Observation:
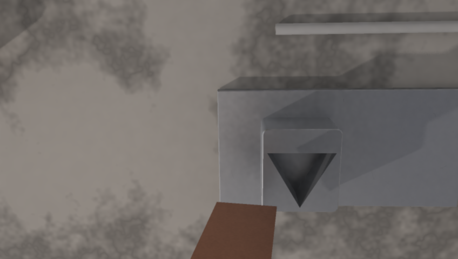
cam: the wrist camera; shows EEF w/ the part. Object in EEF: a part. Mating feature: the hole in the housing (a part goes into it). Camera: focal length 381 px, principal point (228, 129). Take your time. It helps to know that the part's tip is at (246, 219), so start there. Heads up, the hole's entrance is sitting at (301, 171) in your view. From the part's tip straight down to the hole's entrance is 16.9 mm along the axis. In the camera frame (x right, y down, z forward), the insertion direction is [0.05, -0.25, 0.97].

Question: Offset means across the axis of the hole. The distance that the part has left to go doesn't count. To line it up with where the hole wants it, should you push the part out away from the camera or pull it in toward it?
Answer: Pull in
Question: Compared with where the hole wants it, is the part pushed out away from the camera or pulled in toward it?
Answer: Pushed out
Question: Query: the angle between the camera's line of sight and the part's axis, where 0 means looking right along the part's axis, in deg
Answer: 28
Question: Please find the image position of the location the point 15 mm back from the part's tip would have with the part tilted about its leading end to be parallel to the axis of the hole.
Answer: (246, 241)
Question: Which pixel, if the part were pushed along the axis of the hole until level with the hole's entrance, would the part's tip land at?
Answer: (246, 200)
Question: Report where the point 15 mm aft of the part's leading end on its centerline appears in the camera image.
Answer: (240, 241)
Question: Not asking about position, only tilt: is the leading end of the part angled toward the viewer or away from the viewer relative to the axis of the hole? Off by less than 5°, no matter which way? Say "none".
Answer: none
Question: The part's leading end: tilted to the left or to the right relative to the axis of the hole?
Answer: right
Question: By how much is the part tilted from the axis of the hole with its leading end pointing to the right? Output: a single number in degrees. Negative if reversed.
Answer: +7
